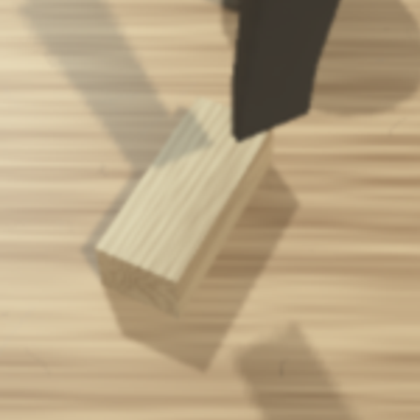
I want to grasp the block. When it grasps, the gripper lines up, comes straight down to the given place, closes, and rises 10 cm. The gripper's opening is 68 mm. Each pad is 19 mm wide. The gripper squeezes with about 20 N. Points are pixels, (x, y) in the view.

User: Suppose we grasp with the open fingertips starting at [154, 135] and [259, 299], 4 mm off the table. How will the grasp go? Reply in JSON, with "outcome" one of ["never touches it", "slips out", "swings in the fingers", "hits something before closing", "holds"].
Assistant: {"outcome": "holds"}
